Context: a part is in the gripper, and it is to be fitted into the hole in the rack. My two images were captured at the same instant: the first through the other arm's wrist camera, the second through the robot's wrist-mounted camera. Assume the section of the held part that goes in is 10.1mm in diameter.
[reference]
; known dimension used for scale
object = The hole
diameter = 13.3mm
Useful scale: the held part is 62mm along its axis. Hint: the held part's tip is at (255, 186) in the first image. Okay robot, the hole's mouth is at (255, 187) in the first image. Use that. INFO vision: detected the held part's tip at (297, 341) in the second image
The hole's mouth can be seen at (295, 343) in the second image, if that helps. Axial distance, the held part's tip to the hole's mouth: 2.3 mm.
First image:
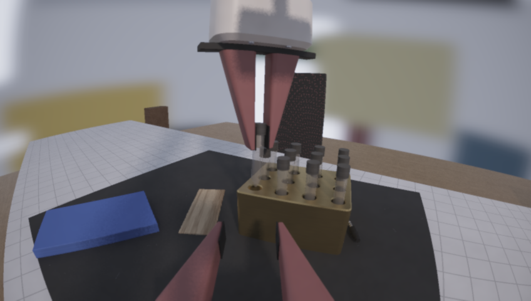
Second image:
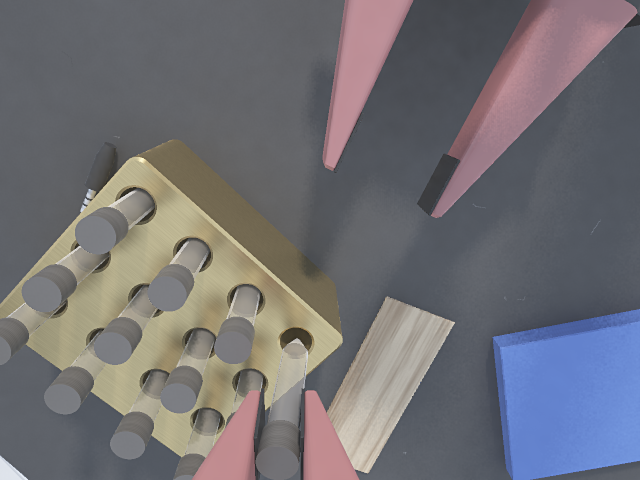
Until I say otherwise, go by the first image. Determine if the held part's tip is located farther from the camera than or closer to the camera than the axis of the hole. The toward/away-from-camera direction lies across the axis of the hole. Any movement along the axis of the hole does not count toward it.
closer

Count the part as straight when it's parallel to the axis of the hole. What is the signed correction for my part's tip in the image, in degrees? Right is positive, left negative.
3°

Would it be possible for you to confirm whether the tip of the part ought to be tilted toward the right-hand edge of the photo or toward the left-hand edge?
It ought to be tilted toward the right-hand edge.

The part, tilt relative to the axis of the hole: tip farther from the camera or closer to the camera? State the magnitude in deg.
3 deg closer

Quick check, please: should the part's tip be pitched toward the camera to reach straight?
No
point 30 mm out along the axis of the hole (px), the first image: (255, 158)
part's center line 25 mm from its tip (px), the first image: (257, 161)
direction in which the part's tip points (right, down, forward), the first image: [-0.08, 0.97, 0.24]
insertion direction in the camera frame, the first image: [-0.03, 0.96, 0.28]
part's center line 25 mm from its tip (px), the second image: (290, 380)
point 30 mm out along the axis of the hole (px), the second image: (293, 389)
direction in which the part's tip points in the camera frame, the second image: [0.05, -0.33, 0.94]
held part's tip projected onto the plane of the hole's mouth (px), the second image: (297, 338)
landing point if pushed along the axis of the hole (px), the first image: (255, 188)

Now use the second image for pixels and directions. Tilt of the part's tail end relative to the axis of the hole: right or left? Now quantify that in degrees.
4 deg left

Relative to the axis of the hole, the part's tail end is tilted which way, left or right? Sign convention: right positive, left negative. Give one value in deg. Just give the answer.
-4
